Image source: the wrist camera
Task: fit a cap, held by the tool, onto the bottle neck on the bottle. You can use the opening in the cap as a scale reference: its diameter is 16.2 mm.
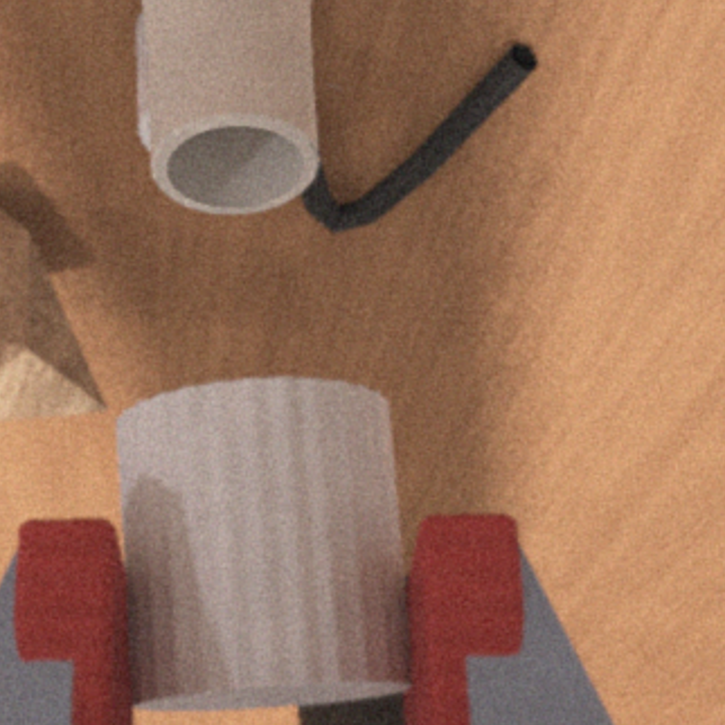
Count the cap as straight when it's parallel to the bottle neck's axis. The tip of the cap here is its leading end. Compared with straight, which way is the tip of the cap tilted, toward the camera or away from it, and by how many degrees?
Toward the camera, 11°
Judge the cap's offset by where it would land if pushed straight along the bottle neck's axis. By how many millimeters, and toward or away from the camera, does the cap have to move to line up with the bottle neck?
4.6 mm away from the camera.
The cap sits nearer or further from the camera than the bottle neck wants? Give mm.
Nearer, 4.6 mm.
